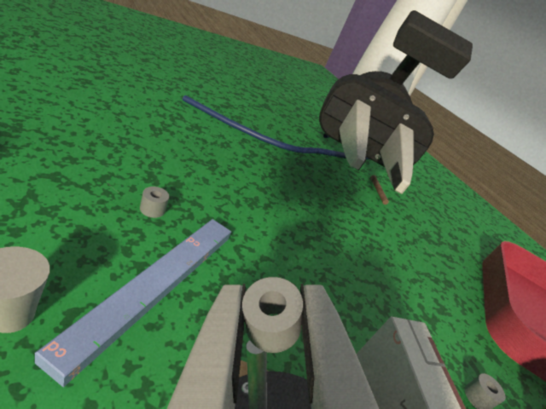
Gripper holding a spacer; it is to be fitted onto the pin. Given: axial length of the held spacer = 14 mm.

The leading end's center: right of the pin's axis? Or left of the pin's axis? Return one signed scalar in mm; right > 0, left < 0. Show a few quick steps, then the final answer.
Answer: Leading end at (273, 325), pin at (256, 345)
Gap along the axis ≈ 10.4 mm
Pushed straight on, it lands at (273, 350)
Its miss has a component of 17.1 px right
Scale that way ≈ 3.15 px/mm
Offset = 17.1 / 3.15 = 5.4 mm
So: +5.4

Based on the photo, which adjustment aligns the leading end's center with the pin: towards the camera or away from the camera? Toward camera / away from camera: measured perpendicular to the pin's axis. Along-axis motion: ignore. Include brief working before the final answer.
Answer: Leading end at (273, 325), pin at (256, 345)
Gap along the axis ≈ 10.4 mm
Pushed straight on, it lands at (273, 350)
Its miss has a component of 5.1 px towards the camera
Scale that way ≈ 2.5 px/mm
Offset = 5.1 / 2.5 = 2.0 mm
So: Away

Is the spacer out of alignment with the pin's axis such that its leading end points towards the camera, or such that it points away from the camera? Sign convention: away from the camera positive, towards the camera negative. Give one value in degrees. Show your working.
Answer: Leading end at (273, 325)
10 mm back along its center line: (272, 309)
If it were straight, that would be at (273, 299)
The difference has a component of 8.3 px towards the camera
At about 2.39 px/mm, that's 8.3 / 2.39 = 3.5 mm
Its back end leans asin(3.5 / 10) = 20° that way, so its leading end points away from the camera
So: +20

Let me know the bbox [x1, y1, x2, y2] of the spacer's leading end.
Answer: [246, 300, 301, 353]

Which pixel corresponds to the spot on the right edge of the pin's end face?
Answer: (266, 345)

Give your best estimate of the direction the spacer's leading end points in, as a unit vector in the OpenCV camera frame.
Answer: [0.02, 0.70, 0.72]

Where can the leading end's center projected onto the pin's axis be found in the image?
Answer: (255, 320)
